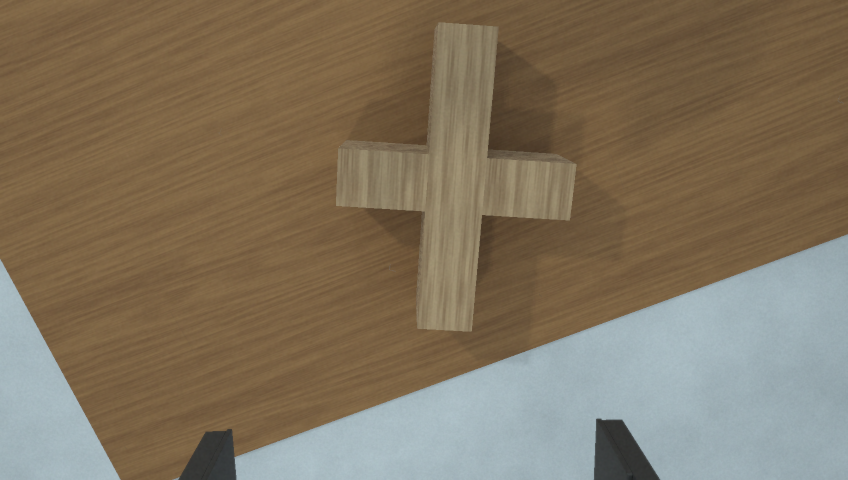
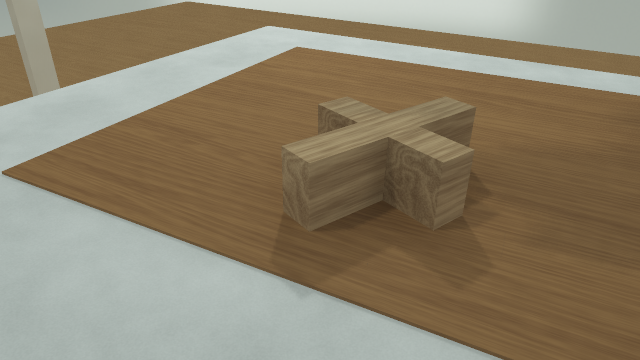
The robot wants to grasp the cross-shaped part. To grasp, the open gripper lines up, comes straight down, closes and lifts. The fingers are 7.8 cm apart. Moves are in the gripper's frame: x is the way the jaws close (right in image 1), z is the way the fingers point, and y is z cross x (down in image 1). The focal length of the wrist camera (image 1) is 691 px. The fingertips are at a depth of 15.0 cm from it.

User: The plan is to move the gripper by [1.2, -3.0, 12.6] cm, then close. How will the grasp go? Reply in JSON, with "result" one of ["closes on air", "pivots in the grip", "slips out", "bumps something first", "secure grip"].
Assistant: {"result": "bumps something first"}
